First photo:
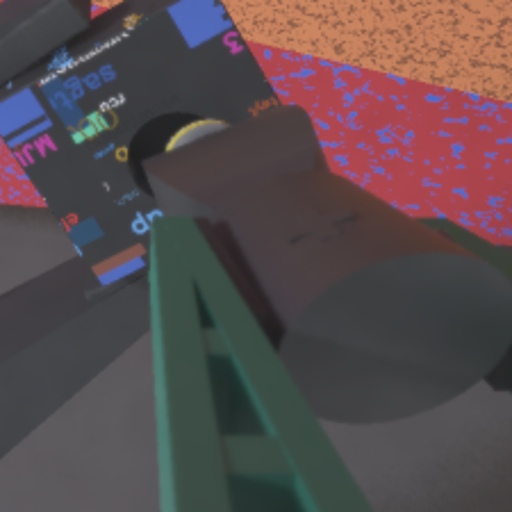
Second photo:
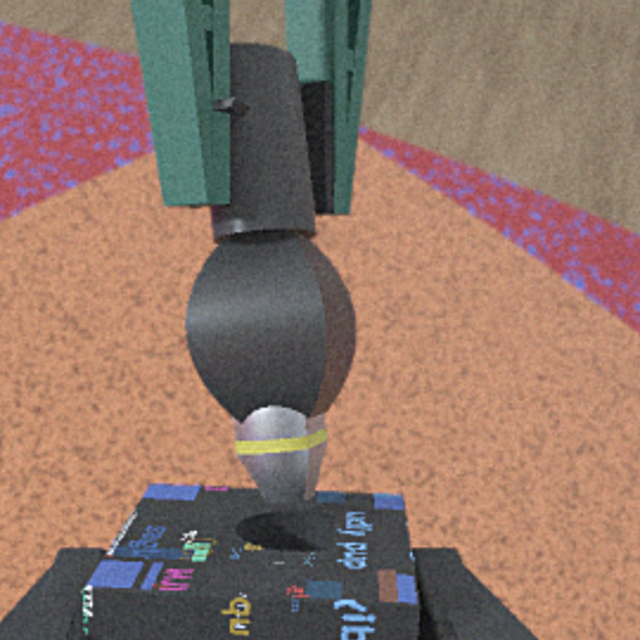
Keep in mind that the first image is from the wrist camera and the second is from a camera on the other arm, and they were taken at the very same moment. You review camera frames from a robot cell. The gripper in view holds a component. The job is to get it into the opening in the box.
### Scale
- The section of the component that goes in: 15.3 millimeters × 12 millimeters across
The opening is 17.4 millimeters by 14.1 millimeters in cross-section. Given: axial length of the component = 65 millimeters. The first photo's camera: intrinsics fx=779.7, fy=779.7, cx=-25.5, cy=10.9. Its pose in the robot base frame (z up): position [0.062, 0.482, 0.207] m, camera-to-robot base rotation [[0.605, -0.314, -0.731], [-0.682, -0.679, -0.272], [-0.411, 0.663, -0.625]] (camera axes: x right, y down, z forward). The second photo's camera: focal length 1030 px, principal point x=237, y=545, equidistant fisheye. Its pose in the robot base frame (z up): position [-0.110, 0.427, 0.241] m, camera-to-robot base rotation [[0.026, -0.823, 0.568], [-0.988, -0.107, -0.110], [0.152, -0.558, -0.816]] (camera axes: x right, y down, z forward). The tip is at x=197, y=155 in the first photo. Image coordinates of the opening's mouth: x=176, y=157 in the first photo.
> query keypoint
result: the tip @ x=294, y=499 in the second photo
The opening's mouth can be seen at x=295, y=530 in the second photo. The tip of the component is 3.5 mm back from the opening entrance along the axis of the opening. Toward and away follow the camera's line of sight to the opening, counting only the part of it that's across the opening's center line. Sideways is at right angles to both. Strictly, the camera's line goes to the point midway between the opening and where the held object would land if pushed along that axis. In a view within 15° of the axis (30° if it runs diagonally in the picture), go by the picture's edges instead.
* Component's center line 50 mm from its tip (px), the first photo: x=325, y=273
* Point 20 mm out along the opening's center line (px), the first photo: x=199, y=217
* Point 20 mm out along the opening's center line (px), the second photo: x=299, y=393
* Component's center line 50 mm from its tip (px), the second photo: x=256, y=157
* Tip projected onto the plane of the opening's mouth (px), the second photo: x=293, y=522
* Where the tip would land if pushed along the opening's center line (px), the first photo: x=193, y=146
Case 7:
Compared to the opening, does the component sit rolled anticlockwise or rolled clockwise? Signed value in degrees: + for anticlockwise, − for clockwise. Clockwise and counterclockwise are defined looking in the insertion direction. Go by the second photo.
-10.2
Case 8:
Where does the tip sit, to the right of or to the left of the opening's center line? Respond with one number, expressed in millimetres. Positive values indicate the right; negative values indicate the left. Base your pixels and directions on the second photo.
0
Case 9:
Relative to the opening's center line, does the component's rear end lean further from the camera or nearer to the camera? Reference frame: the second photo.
Further
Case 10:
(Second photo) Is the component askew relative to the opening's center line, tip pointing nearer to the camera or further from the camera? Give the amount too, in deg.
Nearer, 9.9 degrees
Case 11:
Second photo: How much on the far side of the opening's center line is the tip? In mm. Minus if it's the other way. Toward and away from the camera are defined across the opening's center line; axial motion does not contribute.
4
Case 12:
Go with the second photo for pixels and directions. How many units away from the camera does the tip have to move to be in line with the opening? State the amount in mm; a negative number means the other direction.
-4
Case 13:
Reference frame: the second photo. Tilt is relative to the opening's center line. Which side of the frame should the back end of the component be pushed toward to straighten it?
Right
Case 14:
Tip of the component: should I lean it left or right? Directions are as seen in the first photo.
Right.
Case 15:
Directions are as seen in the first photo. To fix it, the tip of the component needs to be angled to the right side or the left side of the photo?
It needs to be angled to the right side.
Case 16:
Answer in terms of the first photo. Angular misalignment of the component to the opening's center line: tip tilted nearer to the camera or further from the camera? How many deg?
Further, 9.4 degrees
